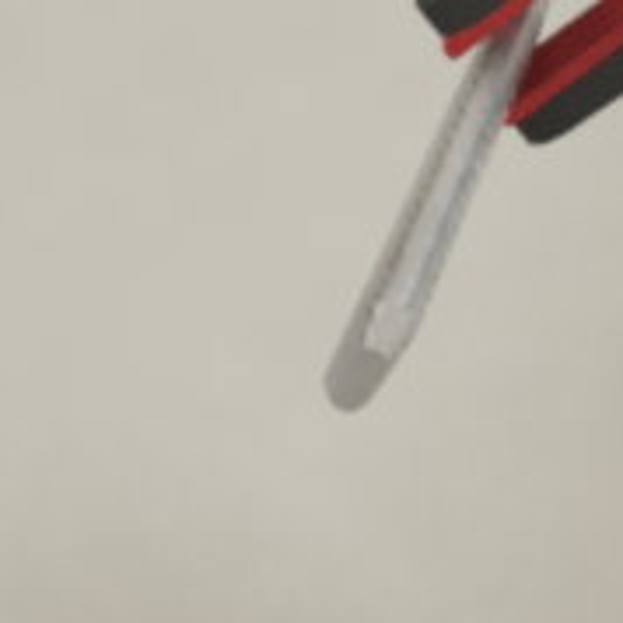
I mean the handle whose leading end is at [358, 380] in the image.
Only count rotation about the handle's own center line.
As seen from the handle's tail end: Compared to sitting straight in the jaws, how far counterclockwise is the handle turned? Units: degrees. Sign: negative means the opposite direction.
-24

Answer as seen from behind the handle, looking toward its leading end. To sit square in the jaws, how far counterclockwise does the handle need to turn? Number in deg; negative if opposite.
24

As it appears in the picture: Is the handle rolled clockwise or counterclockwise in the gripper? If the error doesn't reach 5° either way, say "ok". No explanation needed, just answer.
counterclockwise
